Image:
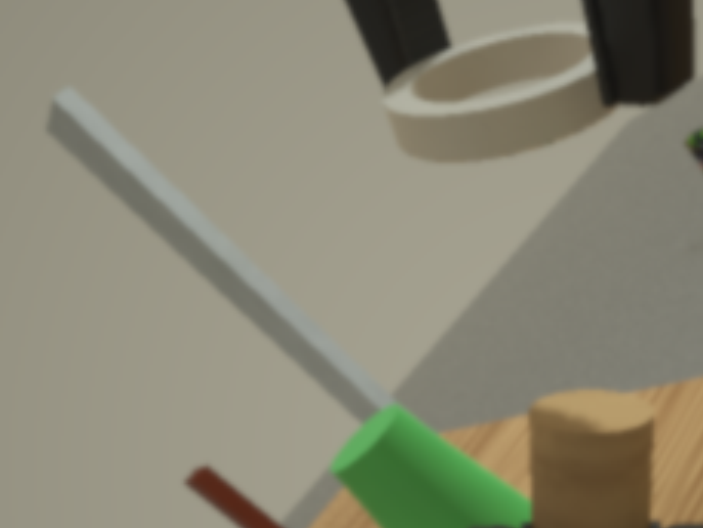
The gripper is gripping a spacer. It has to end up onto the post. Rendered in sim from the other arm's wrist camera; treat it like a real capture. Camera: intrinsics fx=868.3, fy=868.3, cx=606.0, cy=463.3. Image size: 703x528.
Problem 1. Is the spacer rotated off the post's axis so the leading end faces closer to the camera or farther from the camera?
Farther
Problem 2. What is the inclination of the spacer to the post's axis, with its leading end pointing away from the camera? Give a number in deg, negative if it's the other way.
16.9
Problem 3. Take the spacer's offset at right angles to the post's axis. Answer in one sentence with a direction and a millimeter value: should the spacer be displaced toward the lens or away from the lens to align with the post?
It should be displaced 13.8 mm toward the lens.
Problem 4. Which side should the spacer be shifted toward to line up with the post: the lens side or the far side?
the lens side
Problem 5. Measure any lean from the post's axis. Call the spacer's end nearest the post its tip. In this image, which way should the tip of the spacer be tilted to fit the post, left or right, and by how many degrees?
Left, 12.7 degrees
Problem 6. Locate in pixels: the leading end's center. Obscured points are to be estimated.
(513, 111)
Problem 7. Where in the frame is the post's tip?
(591, 410)
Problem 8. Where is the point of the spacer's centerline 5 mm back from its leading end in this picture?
(502, 69)
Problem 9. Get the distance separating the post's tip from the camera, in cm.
10.8 cm
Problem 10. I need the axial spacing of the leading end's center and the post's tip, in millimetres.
34.0 mm
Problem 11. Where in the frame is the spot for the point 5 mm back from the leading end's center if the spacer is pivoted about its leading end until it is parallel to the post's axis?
(512, 66)
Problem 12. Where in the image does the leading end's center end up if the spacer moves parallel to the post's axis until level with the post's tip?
(522, 376)
